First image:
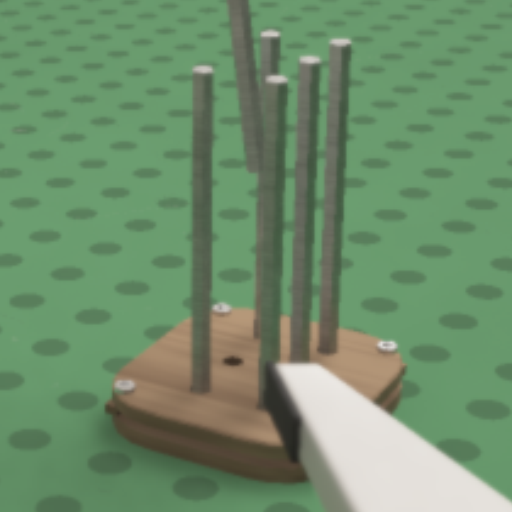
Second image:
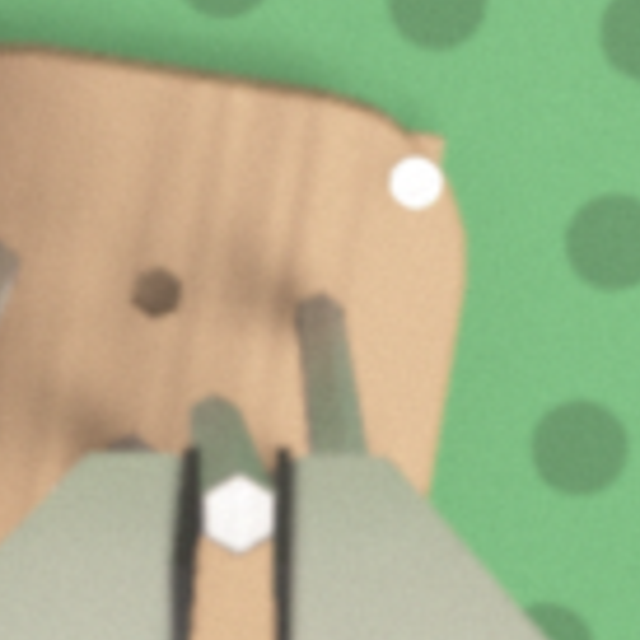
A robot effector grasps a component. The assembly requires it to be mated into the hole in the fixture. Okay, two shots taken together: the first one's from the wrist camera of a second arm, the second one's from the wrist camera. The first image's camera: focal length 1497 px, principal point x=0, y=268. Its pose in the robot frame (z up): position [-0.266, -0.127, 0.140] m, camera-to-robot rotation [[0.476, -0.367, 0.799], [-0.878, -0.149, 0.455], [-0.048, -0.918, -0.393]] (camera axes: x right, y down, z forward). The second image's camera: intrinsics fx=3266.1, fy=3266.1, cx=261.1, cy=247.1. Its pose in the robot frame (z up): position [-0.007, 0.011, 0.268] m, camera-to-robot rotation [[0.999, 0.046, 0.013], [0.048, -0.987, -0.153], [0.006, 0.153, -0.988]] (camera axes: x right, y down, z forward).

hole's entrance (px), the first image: x=233, y=361
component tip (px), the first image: x=257, y=171
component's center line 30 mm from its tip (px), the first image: x=239, y=16
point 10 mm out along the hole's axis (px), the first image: x=233, y=316
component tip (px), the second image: x=213, y=421
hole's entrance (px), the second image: x=157, y=292
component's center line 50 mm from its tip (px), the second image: x=230, y=482
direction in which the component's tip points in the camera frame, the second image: [-0.03, -0.01, 1.00]
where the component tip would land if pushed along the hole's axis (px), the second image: x=217, y=324
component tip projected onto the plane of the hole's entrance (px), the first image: x=253, y=352

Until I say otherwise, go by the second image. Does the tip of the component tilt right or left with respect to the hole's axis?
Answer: left

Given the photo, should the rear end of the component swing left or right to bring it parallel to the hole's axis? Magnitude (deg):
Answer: left, 2 deg

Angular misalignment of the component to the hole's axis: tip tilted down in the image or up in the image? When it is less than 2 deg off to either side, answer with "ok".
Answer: down

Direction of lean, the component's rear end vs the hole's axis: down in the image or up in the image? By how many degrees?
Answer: up, 8 deg

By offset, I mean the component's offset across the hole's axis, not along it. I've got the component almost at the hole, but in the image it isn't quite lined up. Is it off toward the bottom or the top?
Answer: bottom
